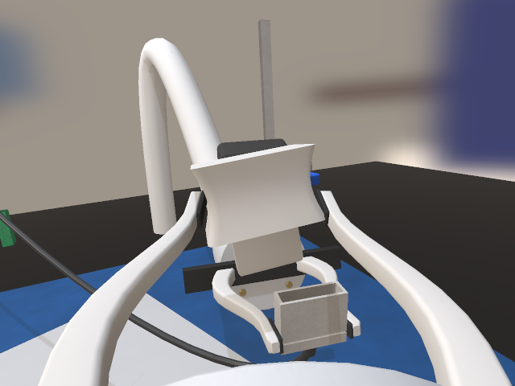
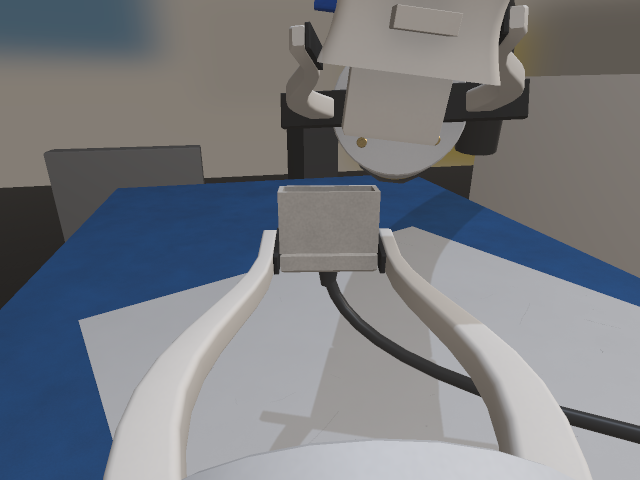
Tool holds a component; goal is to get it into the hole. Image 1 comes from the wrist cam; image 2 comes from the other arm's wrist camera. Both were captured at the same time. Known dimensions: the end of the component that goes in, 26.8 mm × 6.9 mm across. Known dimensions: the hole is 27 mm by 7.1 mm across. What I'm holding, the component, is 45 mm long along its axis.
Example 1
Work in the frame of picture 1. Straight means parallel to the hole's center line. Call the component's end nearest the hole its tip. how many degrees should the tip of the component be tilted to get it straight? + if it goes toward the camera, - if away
-5°
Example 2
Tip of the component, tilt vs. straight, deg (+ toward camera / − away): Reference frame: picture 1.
5°
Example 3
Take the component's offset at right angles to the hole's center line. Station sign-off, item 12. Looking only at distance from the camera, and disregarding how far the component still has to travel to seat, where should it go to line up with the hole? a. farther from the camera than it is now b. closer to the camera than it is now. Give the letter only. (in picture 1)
a
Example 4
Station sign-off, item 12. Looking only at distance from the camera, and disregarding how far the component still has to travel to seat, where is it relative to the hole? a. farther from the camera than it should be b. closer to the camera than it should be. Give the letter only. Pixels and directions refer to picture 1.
b
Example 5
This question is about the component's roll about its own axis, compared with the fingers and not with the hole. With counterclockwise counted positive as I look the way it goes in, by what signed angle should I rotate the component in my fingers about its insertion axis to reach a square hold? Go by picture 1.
-10°
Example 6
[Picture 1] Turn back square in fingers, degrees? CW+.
+10°
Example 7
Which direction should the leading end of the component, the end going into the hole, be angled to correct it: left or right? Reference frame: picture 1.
left
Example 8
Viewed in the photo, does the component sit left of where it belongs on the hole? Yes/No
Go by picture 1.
Yes
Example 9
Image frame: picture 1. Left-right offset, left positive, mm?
16.4 mm
